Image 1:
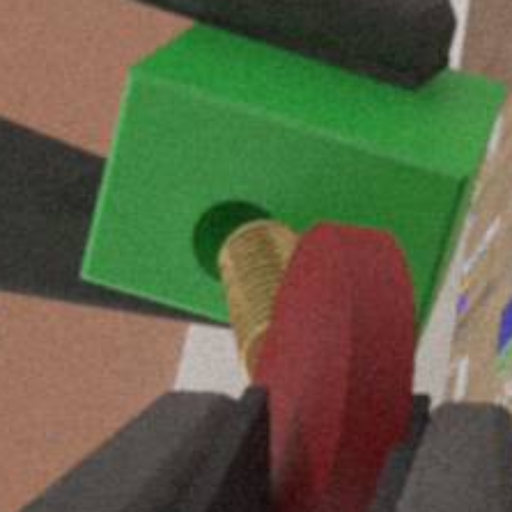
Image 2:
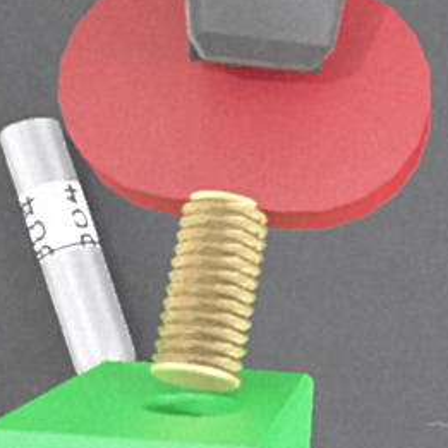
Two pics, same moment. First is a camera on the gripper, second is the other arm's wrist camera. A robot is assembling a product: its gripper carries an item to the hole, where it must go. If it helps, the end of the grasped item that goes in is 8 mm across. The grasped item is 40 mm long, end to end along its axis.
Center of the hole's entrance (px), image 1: (238, 244)
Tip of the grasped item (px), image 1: (263, 255)
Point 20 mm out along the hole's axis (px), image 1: (166, 335)
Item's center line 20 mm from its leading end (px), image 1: (295, 381)
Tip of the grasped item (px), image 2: (194, 380)
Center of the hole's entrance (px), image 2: (191, 405)
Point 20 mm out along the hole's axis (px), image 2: (202, 169)
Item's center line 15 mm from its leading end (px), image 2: (225, 221)
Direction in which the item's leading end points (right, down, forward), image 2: [-0.12, 0.95, -0.28]
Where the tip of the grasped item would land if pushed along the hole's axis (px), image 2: (193, 398)
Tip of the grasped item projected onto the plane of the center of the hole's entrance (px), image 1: (267, 249)
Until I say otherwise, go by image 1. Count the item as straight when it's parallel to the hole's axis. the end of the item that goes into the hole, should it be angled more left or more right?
right
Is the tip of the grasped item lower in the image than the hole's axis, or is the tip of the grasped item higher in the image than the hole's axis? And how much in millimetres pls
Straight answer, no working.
0.5 mm lower
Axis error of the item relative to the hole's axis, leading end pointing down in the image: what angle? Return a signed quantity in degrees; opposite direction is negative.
-10.1
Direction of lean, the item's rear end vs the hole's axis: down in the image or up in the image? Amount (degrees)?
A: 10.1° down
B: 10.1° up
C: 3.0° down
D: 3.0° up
A
